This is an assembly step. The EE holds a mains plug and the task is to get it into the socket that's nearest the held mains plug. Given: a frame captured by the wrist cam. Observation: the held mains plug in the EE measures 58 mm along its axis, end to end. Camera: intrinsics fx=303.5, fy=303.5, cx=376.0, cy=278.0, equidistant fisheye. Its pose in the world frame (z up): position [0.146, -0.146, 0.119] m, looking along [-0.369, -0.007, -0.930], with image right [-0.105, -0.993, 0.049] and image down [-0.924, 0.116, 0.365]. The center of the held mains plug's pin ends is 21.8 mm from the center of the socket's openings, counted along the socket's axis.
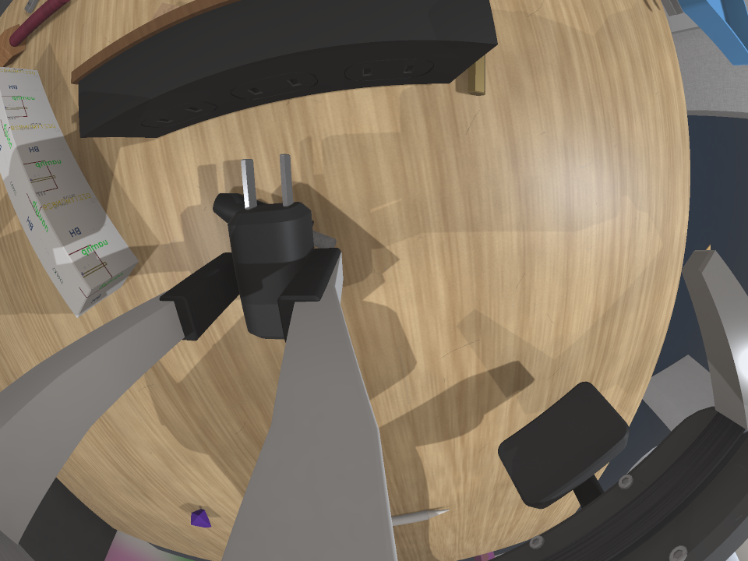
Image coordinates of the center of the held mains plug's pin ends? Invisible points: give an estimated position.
[265, 156]

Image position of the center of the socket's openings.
[274, 86]

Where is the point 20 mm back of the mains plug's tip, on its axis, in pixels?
[270, 219]

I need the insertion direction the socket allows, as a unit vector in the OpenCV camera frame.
[-0.11, -0.92, -0.37]

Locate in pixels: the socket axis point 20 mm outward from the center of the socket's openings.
[281, 147]

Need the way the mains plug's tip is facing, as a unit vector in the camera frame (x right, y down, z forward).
[-0.02, -0.93, -0.36]

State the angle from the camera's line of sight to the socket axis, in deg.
73°

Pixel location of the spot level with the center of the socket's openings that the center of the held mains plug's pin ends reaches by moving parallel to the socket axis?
[257, 90]

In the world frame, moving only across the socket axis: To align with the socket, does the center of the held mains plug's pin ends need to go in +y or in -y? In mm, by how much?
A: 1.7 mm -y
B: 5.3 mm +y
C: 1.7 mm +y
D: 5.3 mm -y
D

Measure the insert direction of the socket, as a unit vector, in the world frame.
[1.00, 0.00, 0.00]

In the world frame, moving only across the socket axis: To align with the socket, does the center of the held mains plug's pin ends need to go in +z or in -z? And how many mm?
-z, 0.4 mm

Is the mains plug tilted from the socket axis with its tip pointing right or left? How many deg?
right, 4°

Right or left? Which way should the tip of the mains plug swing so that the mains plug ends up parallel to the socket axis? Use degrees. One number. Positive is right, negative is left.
-4

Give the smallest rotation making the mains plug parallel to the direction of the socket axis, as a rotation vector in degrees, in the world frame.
[0, 0, 5]
